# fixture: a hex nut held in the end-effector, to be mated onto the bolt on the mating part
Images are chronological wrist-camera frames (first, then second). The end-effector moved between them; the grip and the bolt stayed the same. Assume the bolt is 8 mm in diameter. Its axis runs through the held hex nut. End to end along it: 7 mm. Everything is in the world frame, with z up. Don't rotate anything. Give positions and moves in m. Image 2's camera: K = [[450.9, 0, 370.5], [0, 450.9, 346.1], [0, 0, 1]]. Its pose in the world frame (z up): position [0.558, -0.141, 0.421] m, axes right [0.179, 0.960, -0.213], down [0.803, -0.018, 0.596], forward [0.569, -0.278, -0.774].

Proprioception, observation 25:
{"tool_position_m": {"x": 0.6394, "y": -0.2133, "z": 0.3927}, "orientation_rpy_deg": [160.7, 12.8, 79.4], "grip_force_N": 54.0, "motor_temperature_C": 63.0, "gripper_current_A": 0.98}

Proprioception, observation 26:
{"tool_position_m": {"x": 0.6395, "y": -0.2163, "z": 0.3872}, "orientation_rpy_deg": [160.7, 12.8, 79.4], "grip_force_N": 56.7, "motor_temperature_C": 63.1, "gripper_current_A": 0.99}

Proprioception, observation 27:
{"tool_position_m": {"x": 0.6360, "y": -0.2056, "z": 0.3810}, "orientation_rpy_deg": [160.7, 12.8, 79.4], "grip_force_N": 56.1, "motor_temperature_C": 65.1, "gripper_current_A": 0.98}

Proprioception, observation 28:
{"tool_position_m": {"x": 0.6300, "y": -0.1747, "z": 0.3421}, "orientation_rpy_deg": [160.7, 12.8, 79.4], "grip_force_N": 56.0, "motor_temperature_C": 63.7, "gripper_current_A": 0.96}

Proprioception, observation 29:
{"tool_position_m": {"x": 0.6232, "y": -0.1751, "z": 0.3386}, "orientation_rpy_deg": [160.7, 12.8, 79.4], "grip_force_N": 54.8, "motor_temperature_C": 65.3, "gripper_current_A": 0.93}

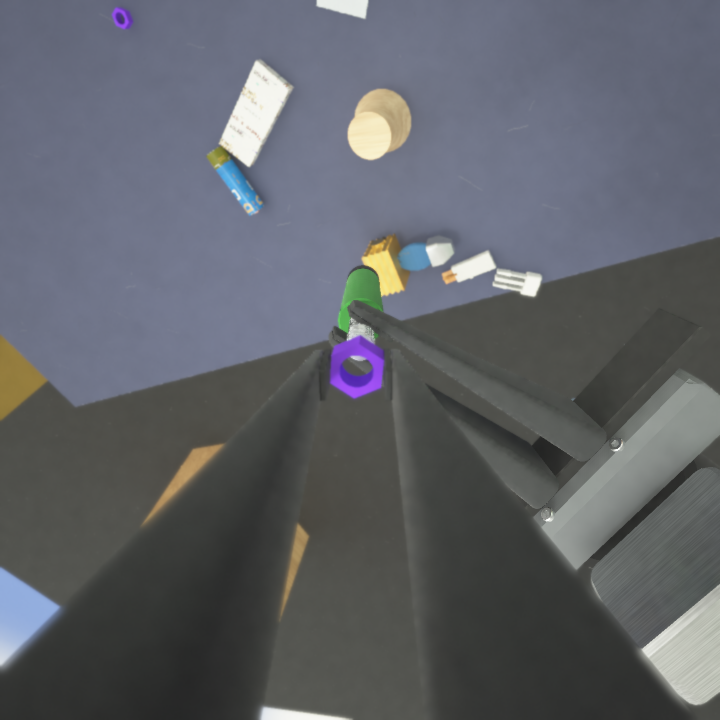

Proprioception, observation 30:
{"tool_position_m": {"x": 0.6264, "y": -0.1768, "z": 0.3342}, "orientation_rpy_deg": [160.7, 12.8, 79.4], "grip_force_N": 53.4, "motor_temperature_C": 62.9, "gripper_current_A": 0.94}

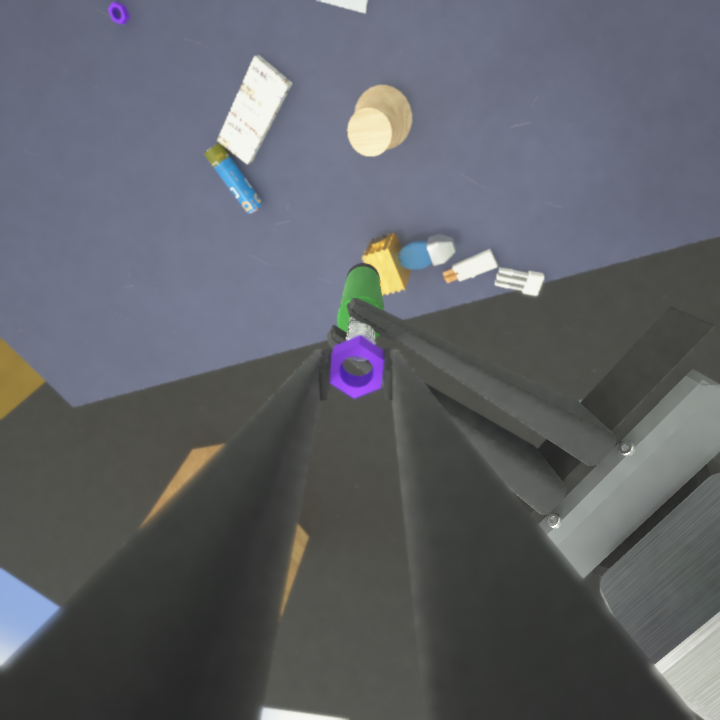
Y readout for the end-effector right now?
-0.1768 m
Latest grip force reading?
53.4 N
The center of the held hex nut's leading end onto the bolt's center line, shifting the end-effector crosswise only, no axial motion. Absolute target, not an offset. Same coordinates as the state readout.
{"x": 0.6232, "y": -0.1759, "z": 0.3329}
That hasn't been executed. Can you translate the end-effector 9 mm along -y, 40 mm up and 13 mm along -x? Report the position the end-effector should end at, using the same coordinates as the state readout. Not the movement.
{"x": 0.6134, "y": -0.1858, "z": 0.3742}
